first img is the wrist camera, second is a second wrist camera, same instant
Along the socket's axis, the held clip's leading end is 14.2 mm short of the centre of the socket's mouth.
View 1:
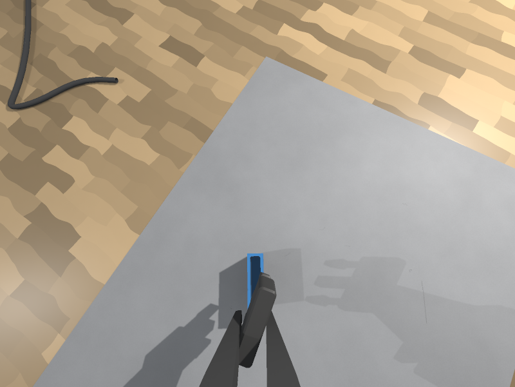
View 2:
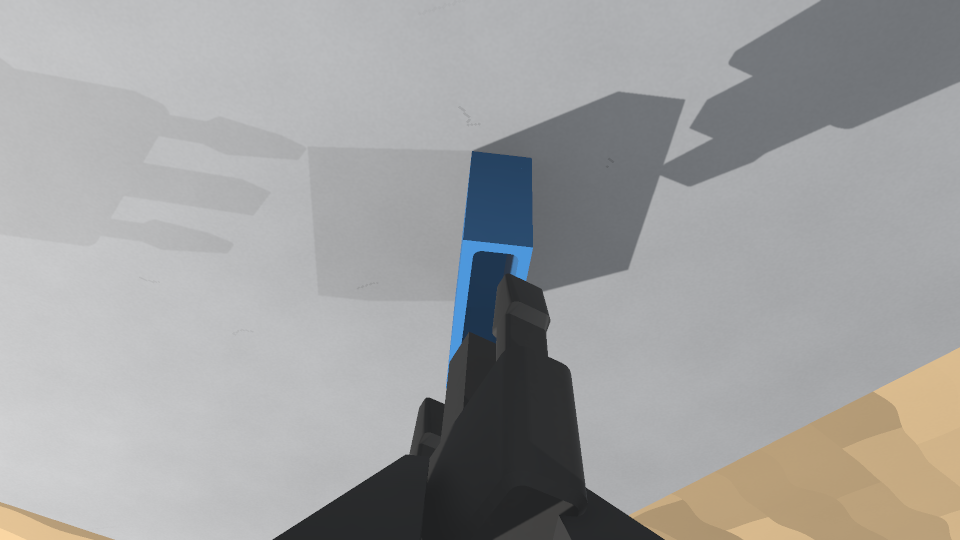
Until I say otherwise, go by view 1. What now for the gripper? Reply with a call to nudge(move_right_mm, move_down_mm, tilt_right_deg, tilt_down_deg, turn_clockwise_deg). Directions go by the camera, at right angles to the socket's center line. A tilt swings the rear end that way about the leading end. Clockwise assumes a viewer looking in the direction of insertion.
nudge(-1.7, -8.2, -1, -12, -22)
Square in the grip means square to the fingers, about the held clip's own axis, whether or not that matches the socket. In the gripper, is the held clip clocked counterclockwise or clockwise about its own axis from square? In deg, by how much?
clockwise, 22°
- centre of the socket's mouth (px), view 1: (255, 281)
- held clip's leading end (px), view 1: (257, 296)
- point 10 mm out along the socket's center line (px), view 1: (254, 282)
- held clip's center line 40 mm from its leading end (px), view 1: (255, 323)
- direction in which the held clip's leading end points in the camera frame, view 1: [0.02, 0.06, 1.00]
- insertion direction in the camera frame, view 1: [0.03, 0.27, 0.96]
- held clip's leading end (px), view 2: (477, 353)
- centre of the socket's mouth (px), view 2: (484, 325)
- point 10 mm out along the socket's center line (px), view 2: (482, 366)
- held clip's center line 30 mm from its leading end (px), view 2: (469, 493)
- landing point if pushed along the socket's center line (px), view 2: (481, 293)
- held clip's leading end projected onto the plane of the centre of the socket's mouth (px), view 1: (257, 293)
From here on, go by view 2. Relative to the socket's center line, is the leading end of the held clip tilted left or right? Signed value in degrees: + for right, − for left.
0
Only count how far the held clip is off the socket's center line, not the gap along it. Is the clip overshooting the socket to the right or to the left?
left
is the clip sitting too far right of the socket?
no
